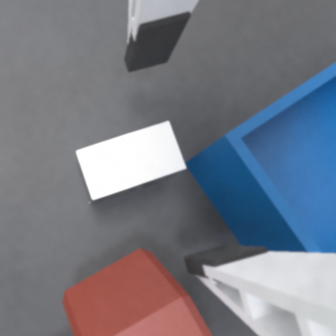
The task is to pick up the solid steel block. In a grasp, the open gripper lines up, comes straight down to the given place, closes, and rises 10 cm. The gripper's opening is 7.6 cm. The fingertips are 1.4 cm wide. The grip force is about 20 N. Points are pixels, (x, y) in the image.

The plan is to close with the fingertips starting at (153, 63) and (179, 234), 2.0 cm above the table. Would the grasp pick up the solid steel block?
Yes
